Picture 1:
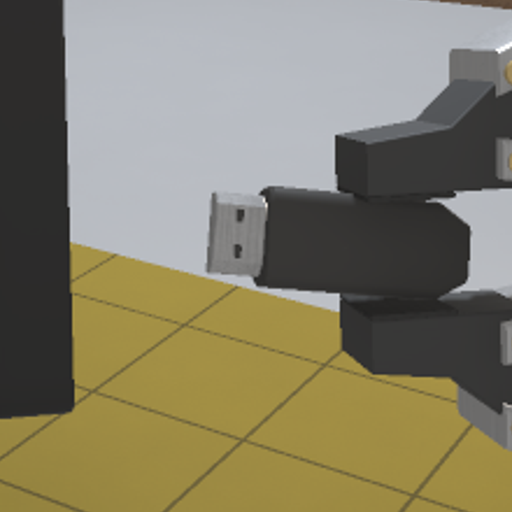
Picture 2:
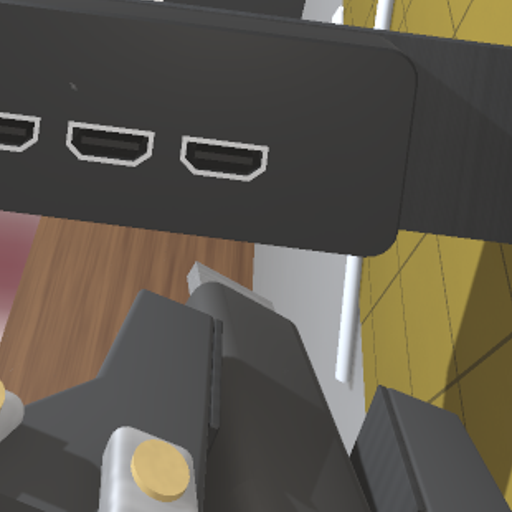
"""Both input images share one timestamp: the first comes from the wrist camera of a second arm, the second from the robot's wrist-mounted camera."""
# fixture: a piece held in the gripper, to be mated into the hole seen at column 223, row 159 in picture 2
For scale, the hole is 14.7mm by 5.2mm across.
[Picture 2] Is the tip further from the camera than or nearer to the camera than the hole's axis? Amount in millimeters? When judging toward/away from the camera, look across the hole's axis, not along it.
further, 11.3 mm

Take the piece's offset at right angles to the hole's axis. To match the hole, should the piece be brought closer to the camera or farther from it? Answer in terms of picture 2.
Closer

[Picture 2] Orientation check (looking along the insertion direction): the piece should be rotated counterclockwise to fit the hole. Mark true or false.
True

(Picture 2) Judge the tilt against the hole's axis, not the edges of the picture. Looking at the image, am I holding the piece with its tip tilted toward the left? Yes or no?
Yes
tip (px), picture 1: (211, 231)
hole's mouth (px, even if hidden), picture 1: (62, 204)
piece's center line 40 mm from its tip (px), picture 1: (427, 251)
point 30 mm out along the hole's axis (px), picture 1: (229, 194)
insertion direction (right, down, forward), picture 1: [-0.98, 0.05, -0.17]
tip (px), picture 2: (226, 293)
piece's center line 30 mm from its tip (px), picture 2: (268, 457)
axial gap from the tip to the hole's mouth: 24.6 mm
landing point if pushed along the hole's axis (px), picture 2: (227, 218)
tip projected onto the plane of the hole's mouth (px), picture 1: (68, 240)

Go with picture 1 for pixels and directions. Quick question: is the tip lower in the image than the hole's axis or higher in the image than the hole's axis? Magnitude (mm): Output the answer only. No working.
lower, 6.3 mm

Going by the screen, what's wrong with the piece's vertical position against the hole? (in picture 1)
It's low
